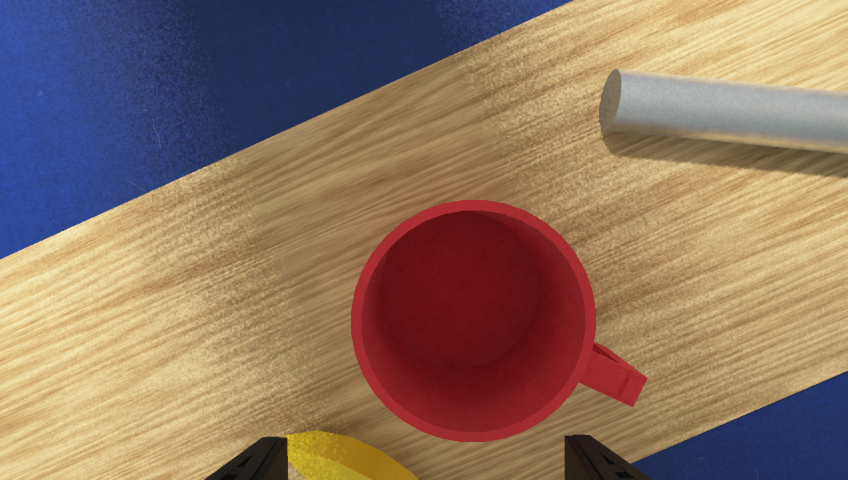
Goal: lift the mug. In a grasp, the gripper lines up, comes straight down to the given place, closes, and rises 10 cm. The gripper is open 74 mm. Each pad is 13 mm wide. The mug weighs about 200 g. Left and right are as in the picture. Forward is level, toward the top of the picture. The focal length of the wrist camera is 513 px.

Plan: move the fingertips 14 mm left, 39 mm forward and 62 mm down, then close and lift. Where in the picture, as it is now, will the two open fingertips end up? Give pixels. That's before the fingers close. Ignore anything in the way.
[293, 282] and [486, 281]

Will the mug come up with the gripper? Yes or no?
Yes

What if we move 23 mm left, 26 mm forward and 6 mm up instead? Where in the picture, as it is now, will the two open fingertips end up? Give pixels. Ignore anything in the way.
[188, 373] and [479, 371]
